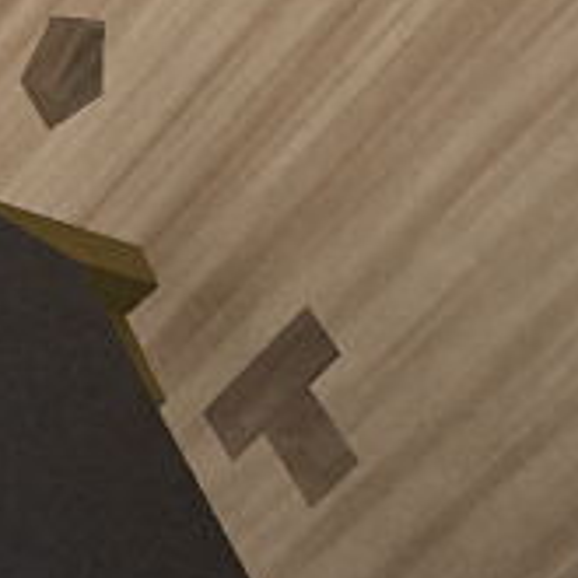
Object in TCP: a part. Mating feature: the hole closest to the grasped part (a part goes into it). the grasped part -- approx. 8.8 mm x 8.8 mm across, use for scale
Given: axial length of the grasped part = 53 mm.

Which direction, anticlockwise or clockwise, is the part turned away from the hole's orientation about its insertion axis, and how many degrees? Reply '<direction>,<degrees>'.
clockwise,5
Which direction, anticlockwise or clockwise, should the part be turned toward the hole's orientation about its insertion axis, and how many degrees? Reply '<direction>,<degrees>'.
anticlockwise,5
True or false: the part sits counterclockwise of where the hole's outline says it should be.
False.
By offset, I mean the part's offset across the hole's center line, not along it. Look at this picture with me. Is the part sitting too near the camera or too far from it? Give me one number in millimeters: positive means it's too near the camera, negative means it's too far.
-2.1 mm
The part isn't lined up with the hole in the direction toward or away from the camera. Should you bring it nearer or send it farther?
Nearer
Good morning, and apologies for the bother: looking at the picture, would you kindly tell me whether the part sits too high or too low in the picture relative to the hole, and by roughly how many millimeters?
Too high, by 1.8 mm
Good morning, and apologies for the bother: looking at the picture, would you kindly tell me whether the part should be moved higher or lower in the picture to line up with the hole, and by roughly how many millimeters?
Lower, by 1.8 mm
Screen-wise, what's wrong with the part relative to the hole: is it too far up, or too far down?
It's too far up on the screen.
